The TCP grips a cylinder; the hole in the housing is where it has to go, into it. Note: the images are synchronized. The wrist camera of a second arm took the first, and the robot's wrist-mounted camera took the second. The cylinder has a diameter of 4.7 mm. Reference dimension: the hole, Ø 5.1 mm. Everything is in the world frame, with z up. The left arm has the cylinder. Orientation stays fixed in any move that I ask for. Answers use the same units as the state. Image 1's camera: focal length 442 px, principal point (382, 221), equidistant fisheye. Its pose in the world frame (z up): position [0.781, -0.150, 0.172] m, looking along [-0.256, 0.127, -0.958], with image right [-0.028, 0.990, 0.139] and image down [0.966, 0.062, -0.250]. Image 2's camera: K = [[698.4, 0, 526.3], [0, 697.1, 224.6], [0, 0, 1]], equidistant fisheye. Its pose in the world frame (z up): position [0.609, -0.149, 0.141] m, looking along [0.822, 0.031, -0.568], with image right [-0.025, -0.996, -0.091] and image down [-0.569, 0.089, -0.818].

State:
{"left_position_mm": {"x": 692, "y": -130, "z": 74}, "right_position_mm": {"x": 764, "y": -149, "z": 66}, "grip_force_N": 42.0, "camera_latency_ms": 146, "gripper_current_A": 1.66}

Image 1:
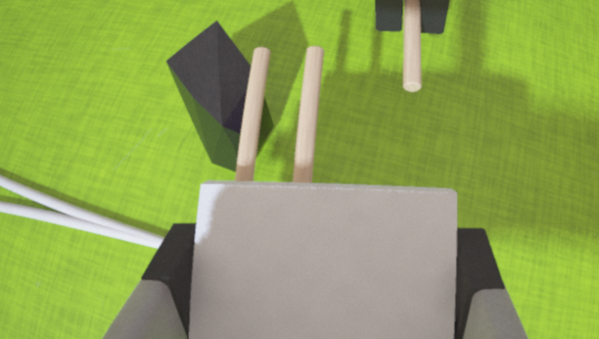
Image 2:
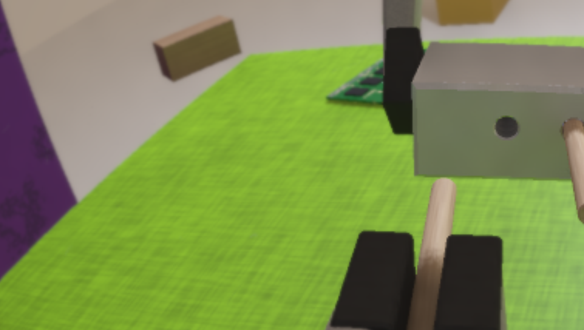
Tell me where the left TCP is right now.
{"x": 692, "y": -130, "z": 74}
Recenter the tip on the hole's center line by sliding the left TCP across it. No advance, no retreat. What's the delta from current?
{"x": 0, "y": -11, "z": -1}
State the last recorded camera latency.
146 ms
